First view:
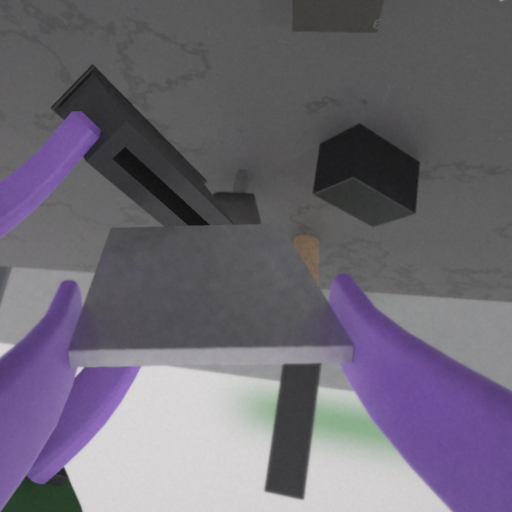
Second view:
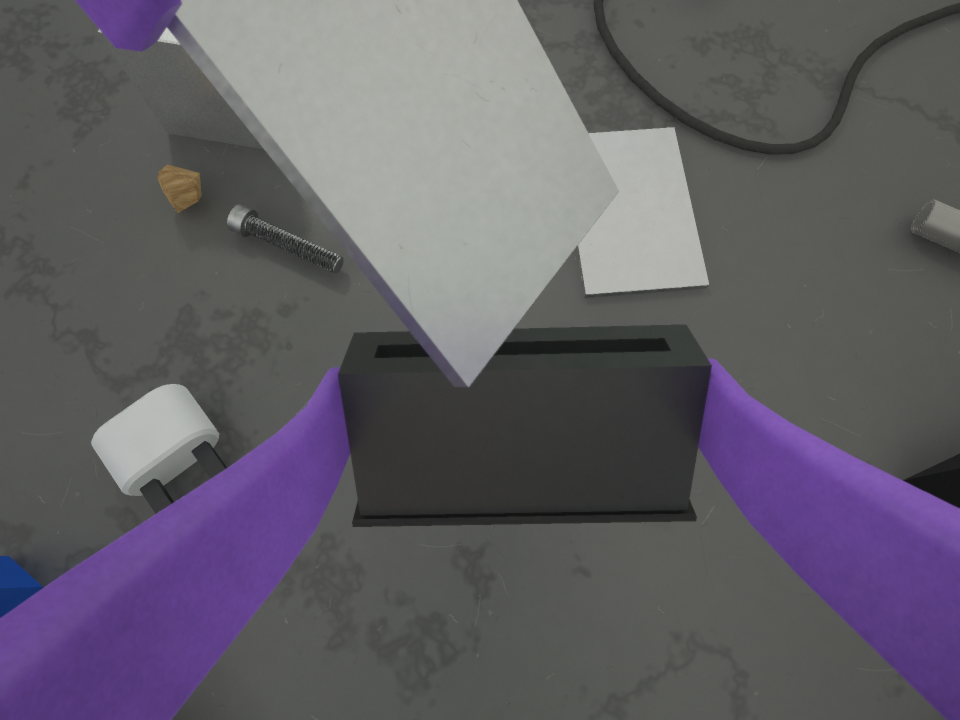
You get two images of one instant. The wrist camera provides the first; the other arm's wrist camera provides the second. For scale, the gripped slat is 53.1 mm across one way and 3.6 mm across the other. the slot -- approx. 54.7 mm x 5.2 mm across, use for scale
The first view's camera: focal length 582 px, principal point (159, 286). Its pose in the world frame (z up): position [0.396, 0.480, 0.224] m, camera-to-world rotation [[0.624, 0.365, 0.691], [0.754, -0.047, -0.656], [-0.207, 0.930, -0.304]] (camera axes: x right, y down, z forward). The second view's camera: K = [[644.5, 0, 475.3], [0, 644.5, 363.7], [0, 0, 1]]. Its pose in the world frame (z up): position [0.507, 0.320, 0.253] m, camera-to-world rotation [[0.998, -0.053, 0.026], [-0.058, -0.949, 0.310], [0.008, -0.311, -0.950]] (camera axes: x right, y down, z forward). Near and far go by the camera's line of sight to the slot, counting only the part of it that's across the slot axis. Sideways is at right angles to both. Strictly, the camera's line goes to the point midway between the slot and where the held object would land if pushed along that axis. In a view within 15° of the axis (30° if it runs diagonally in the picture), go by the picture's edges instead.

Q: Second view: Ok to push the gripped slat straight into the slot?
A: Not yet. Tilt the gripped slat's back end 31 deg to the right and 5 deg away from the viewer, pivoting on its tip. Turn it 50 deg clockwise, as seen from its back end. Shift the gripped slat 4.2 mm to the left. Then push it straight in.
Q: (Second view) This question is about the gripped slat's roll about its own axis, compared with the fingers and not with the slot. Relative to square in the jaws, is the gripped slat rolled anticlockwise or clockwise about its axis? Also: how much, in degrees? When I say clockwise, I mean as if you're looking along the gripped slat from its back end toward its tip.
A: 0 deg
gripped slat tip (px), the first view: (195, 231)
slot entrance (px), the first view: (171, 200)
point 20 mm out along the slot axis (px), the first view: (196, 237)
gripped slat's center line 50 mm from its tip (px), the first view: (202, 292)
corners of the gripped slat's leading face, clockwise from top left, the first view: (110, 227), (280, 223), (279, 234), (111, 238)
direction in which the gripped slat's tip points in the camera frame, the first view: [0.02, -0.38, 0.93]
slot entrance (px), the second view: (521, 348)
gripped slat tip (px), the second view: (545, 280)
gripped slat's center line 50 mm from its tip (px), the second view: (371, 10)
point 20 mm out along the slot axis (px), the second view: (521, 245)
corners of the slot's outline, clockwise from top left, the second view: (378, 345), (664, 338), (671, 351), (373, 358)
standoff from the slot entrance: 13.5 mm
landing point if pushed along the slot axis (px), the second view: (543, 347)
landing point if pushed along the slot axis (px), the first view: (179, 207)
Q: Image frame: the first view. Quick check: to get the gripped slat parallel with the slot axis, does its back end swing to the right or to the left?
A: right
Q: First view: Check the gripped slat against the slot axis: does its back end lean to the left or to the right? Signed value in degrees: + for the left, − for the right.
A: 8
